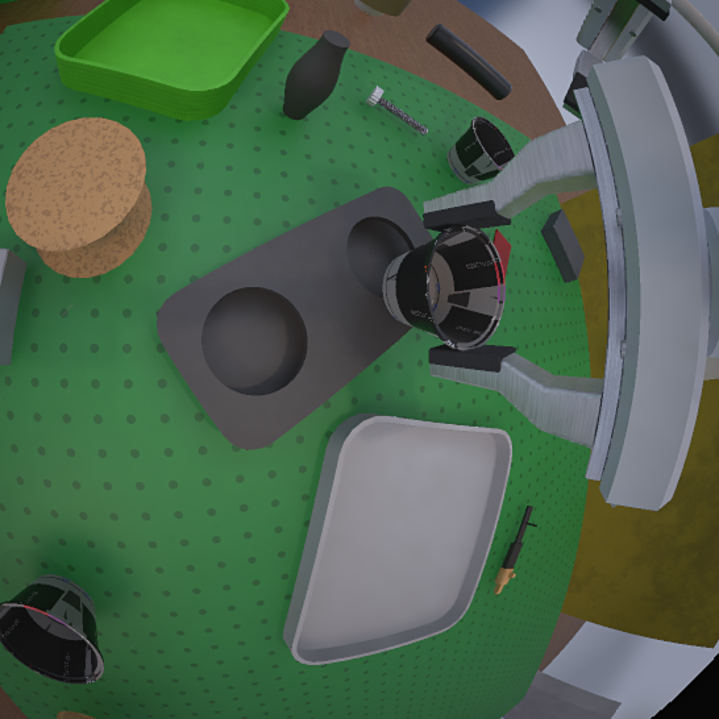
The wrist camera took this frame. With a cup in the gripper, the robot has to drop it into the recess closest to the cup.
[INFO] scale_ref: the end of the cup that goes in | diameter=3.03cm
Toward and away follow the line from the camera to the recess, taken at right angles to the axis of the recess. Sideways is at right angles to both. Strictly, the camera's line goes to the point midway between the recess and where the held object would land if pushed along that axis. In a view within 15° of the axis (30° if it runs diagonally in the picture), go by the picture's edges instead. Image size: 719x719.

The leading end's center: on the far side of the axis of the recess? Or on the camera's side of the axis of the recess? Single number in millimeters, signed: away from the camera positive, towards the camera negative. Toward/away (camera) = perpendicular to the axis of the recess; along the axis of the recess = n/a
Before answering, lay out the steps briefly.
Leading end at [410, 288], recess at [385, 256]
Gap along the axis ≈ 3.9 mm
Pushed straight in, it lands at [405, 290]
Its miss has a component of 4.3 px away from the camera
Scale that way ≈ 1.72 px/mm
Offset = 4.3 / 1.72 = 2.5 mm
Final answer: 2.5

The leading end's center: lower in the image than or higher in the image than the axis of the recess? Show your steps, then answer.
Leading end at [410, 288], recess at [385, 256]
Gap along the axis ≈ 3.9 mm
Pushed straight in, it lands at [405, 290]
Its miss has a component of 39.9 px down in the image
Scale that way ≈ 2.27 px/mm
Offset = 39.9 / 2.27 = 17.6 mm
Final answer: Lower

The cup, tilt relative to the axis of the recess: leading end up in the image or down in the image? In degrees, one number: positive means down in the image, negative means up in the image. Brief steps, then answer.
Leading end at [410, 288]
30 mm back along its center line: [463, 287]
If it were straight, that would be at [460, 270]
The difference has a component of 15.8 px down in the image
At about 2.74 px/mm, that's 15.8 / 2.74 = 5.8 mm
Its back end leans asin(5.8 / 30) = 11° that way, so its leading end points up in the image
Final answer: -11

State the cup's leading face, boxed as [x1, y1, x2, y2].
[382, 254, 434, 323]

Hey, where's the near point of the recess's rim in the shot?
[351, 269]

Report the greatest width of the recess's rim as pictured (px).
87 px

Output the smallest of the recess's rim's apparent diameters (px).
66 px

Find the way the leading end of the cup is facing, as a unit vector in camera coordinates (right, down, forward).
[-0.42, -0.02, 0.91]
